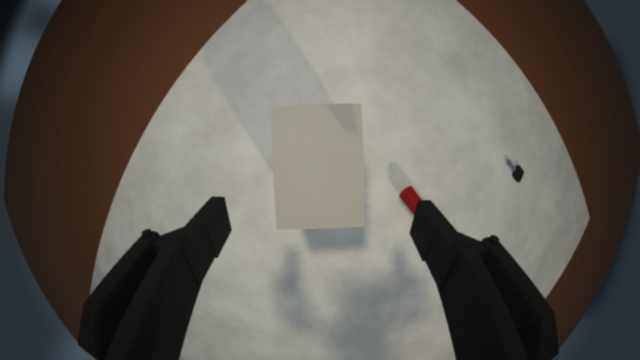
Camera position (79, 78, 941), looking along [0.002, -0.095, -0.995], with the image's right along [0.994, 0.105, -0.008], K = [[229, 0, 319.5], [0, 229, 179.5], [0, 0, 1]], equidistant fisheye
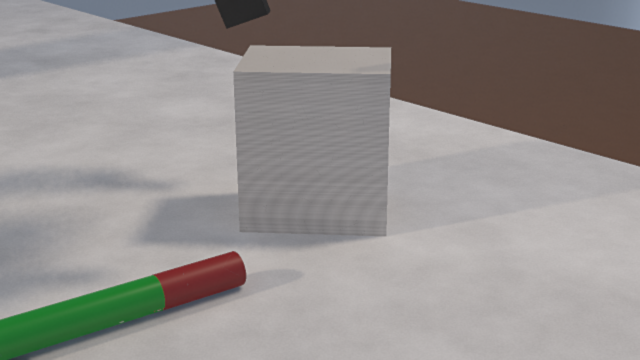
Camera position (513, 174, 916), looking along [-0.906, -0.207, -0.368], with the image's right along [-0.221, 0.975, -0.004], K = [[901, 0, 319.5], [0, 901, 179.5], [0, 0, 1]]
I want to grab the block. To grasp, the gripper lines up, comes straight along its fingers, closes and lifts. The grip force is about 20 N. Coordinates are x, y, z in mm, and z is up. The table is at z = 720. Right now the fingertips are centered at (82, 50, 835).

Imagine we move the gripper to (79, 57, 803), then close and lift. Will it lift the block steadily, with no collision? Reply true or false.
true

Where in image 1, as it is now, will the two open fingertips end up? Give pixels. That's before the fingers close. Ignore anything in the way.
(244, 190) and (391, 192)

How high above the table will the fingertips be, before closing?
83 mm
